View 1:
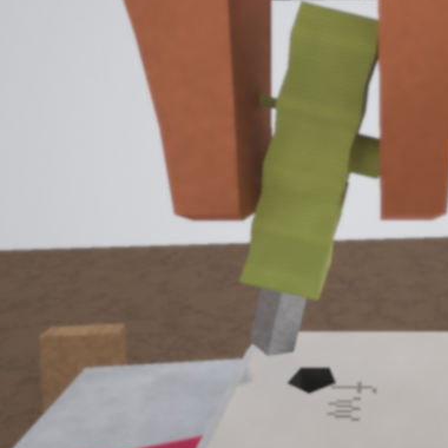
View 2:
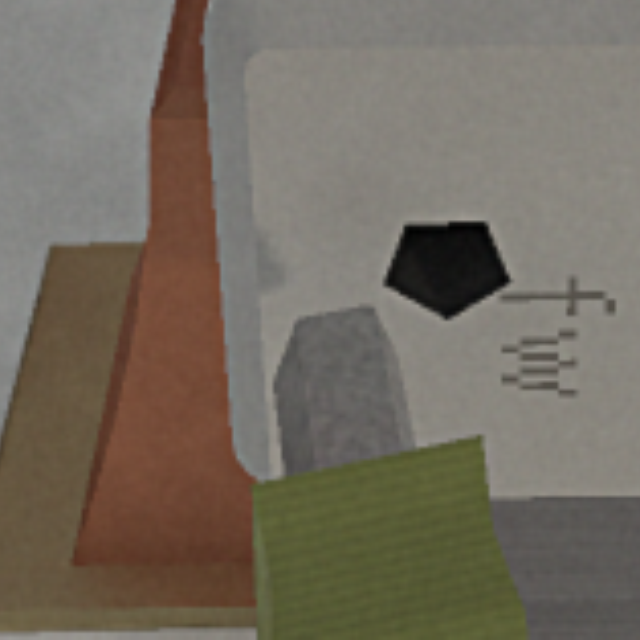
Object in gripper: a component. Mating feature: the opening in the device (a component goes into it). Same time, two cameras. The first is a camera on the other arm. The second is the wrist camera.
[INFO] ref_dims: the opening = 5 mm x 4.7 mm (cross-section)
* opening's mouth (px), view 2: [446, 267]
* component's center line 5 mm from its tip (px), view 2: [355, 477]
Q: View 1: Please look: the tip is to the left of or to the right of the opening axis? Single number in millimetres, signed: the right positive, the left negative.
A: -3.8
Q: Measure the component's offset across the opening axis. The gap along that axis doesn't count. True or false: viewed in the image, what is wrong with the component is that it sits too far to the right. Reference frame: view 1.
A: False
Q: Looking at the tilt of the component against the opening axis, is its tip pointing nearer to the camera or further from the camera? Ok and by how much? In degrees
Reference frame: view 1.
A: further, 5.4 degrees
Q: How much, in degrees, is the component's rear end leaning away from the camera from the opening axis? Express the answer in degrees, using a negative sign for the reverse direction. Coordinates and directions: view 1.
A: -5.4
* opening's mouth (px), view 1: [312, 378]
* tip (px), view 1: [273, 343]
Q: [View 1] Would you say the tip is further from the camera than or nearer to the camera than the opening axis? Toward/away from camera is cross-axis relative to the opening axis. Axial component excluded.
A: further
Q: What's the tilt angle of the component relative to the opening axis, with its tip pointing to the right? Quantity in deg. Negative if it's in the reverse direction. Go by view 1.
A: -12.7
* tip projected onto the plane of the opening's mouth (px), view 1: [274, 378]
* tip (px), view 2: [335, 349]
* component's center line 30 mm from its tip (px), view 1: [338, 48]
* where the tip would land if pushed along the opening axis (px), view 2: [344, 267]
